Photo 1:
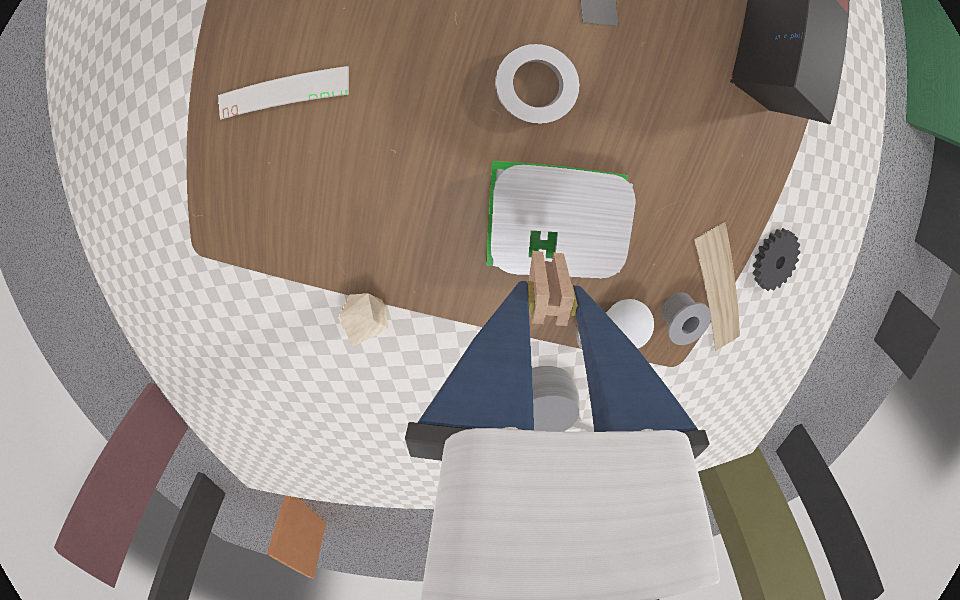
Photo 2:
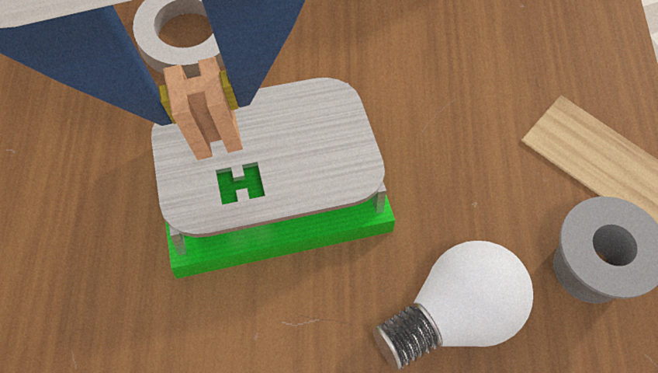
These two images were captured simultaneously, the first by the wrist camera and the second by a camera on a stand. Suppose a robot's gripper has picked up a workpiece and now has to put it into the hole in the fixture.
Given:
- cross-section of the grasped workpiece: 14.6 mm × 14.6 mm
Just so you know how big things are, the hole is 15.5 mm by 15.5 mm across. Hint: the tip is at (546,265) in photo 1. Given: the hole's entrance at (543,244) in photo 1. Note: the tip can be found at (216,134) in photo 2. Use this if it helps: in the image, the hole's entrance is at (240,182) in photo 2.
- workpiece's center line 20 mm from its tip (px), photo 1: (549,290)
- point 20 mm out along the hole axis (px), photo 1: (550,254)
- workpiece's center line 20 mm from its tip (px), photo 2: (203,107)
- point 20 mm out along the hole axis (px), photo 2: (233,148)
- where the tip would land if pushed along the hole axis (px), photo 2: (228,190)
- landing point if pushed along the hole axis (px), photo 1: (534,247)
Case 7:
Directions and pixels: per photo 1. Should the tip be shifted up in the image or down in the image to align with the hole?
up
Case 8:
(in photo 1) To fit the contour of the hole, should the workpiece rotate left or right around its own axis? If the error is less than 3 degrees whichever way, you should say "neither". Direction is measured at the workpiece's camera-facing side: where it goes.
neither
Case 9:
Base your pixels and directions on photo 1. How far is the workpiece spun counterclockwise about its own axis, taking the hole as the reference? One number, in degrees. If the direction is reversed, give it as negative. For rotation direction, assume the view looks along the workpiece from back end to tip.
0.0
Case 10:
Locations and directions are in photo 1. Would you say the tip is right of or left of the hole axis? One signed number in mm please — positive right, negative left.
-5
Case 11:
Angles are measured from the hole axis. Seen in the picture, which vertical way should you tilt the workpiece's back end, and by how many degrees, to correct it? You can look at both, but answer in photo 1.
Up, 14.5°
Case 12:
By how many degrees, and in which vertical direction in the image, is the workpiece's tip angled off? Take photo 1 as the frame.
14.5° up
